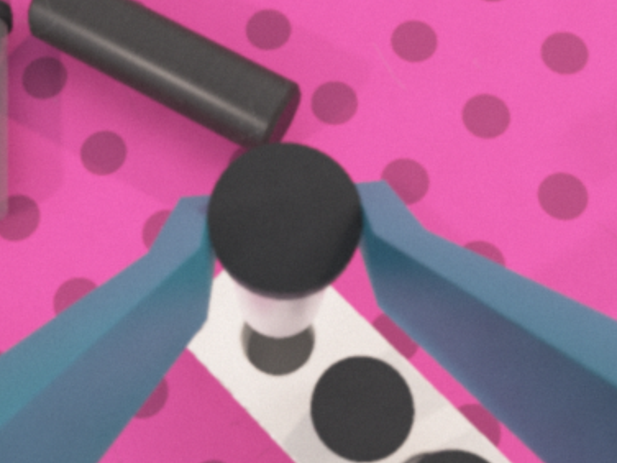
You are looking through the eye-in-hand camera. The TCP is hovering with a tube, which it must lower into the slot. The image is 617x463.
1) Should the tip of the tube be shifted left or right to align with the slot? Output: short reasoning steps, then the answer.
Tip at (279, 294), slot at (277, 337)
Gap along the axis ≈ 44.7 mm
Pushed straight in, it lands at (283, 320)
Its miss has a component of 5.7 px right
Scale that way ≈ 3.63 px/mm
Offset = 5.7 / 3.63 = 1.6 mm
=> Left

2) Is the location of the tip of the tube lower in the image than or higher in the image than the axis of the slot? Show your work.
Tip at (279, 294), slot at (277, 337)
Gap along the axis ≈ 44.7 mm
Pushed straight in, it lands at (283, 320)
Its miss has a component of 16.9 px up in the image
Scale that way ≈ 3.67 px/mm
Offset = 16.9 / 3.67 = 4.6 mm
=> Higher

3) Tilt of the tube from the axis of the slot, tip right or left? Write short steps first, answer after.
Tip at (279, 294)
50 mm back along its center line: (282, 249)
If it were straight, that would be at (271, 249)
The difference has a component of 10.9 px right
At about 5.75 px/mm, that's 10.9 / 5.75 = 1.9 mm
Its top leans asin(1.9 / 50) = 2° that way, so its tip points left
=> Left

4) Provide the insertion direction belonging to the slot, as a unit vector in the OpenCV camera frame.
[0.06, 0.30, 0.95]

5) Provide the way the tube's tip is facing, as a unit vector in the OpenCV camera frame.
[0.02, 0.30, 0.95]

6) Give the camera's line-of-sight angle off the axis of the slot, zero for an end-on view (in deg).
7°

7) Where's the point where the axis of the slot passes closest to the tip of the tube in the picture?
(272, 315)
